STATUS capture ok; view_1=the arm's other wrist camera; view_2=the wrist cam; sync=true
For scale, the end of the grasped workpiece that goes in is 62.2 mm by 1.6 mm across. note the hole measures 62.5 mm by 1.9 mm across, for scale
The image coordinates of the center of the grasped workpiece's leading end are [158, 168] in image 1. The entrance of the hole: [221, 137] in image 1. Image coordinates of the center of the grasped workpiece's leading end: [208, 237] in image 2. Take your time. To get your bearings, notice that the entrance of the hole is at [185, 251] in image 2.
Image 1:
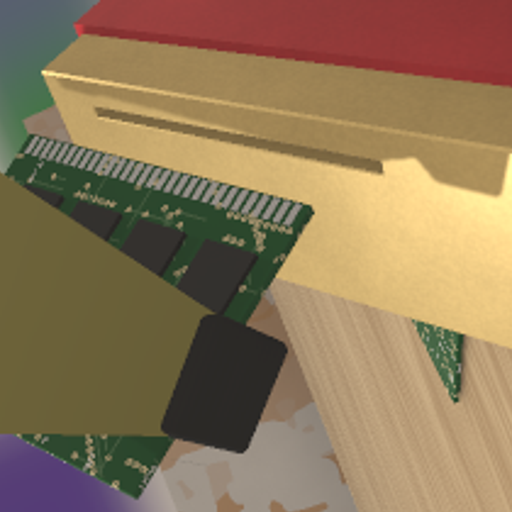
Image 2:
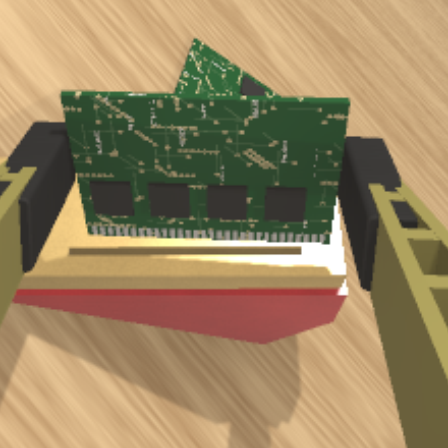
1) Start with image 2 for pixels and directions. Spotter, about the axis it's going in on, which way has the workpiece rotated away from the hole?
Clockwise
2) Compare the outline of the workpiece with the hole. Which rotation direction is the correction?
Counterclockwise
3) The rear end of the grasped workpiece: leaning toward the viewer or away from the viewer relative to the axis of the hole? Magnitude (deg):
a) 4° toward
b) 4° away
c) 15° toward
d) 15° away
d
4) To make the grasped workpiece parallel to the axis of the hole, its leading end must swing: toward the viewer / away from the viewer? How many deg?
15° away
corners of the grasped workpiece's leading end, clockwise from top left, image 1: [34, 133], [305, 203], [309, 210], [39, 140]
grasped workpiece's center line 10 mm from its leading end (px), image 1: [125, 220]
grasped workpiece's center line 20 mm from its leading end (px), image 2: [206, 186]
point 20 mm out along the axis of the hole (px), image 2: [182, 222]
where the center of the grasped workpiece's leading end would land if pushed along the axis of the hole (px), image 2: [208, 249]
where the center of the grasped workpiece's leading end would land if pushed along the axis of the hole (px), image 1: [194, 133]
